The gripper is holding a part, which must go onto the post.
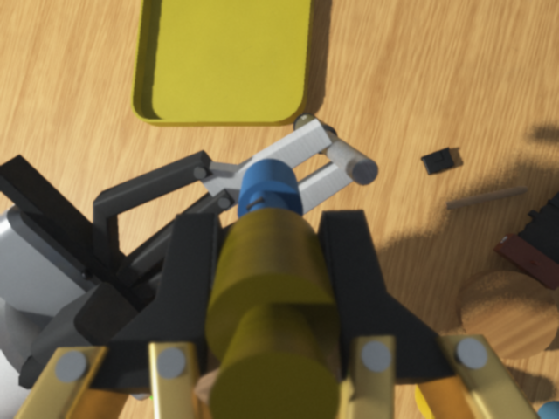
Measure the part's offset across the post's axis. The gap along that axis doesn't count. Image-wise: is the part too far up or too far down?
Too far down

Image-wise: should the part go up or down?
Up

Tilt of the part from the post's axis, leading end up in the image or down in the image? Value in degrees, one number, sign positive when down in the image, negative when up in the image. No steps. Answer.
0

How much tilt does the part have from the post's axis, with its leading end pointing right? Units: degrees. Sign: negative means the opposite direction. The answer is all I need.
8

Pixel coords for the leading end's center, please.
(269, 185)

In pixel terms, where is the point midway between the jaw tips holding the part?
(270, 231)

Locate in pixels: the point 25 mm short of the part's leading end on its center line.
(270, 218)

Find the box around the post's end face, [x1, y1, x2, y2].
[354, 160, 377, 184]

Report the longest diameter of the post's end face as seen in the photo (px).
25

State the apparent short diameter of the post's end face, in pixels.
22

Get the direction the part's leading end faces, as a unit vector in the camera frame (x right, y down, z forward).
[-0.03, -0.39, 0.92]

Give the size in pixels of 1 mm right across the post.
2.9

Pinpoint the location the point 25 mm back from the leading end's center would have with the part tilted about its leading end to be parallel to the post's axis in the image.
(285, 217)

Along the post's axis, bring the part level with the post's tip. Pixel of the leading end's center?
(269, 183)

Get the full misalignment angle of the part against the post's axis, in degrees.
8
